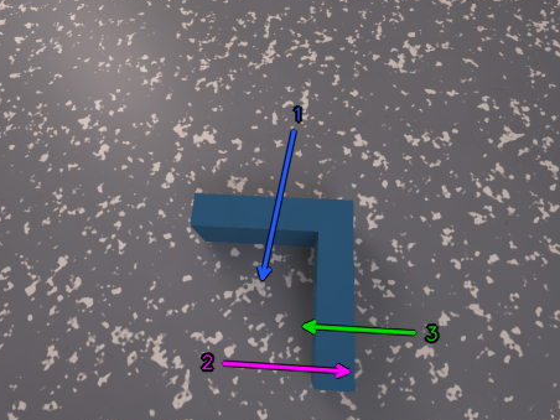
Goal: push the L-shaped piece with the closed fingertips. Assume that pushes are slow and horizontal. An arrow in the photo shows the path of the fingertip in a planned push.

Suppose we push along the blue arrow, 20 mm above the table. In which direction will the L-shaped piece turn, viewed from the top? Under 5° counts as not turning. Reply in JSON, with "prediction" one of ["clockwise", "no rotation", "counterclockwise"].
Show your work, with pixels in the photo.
The push goes from [293, 131] to [262, 278].
In the photo, it goes mostly down.
The center of mass is at [299, 260].
The push's line passes left of the center of mass.
Pushing down, left of the center of mass, turns it counterclockwise.
Answer: {"prediction": "counterclockwise"}
